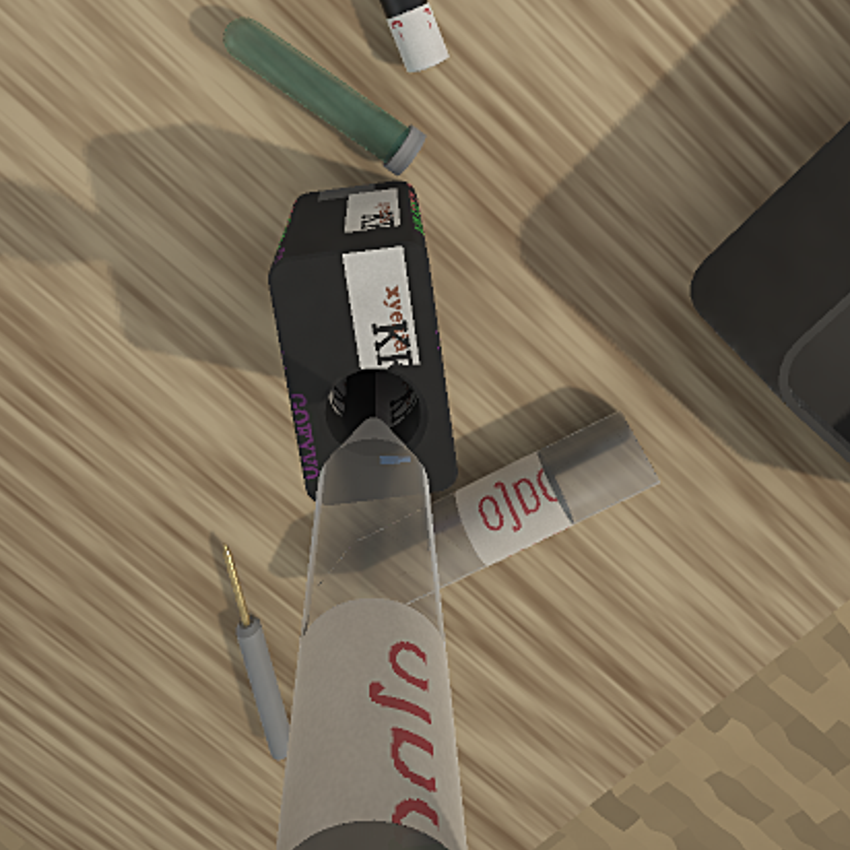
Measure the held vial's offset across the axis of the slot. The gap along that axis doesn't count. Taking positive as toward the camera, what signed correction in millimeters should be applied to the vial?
-4.1 mm
